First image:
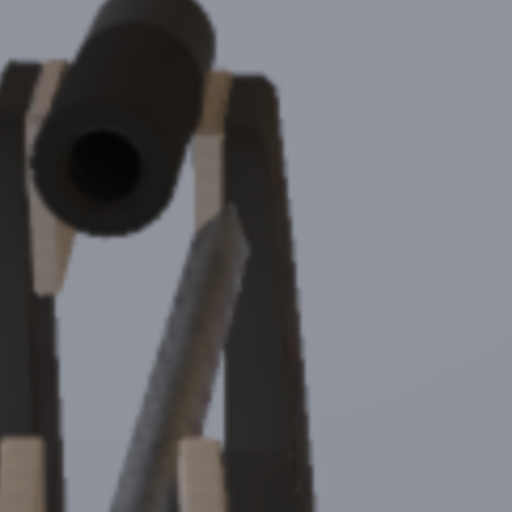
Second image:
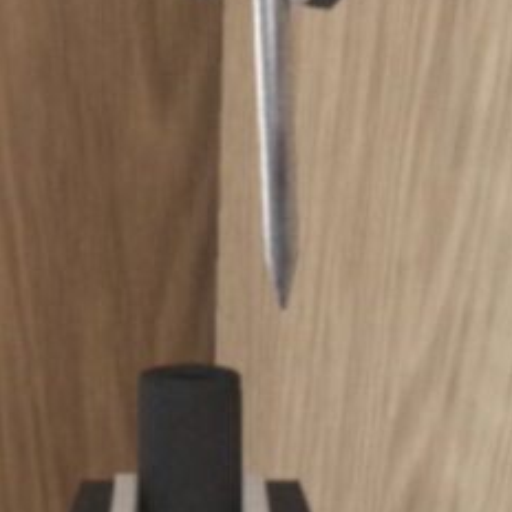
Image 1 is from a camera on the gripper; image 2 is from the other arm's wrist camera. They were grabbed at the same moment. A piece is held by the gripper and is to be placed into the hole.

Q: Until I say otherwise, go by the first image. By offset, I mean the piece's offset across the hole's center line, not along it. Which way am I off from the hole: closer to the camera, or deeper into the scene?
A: Closer to the camera.

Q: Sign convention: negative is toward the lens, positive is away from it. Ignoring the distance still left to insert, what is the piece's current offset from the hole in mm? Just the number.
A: -2.9

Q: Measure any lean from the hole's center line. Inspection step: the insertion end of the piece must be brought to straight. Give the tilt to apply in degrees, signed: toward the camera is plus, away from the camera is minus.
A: -6°

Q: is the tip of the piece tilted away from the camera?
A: no

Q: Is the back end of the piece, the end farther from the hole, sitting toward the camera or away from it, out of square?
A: Away from it

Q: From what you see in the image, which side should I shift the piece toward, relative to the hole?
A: The left

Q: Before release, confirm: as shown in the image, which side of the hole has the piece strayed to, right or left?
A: Right
